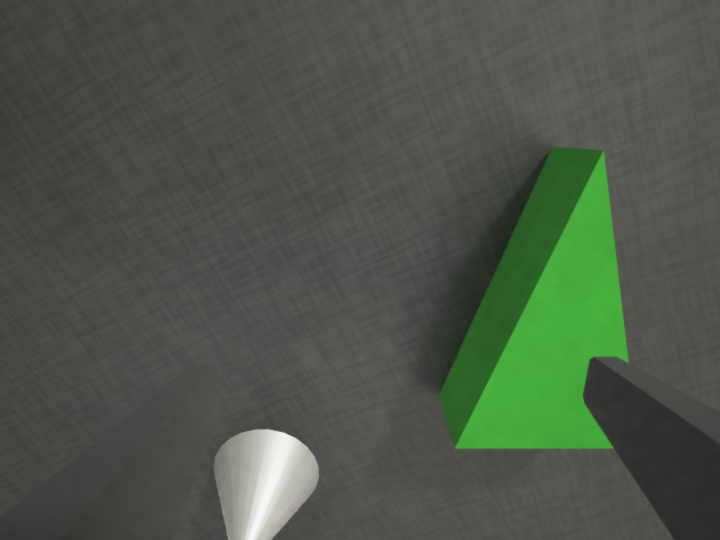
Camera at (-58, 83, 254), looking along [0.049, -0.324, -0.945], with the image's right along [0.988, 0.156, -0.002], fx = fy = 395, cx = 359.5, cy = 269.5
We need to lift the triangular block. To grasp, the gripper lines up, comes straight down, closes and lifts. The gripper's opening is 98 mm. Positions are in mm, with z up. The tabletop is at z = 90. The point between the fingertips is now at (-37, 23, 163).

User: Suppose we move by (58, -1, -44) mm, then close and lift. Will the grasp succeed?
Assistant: Yes.
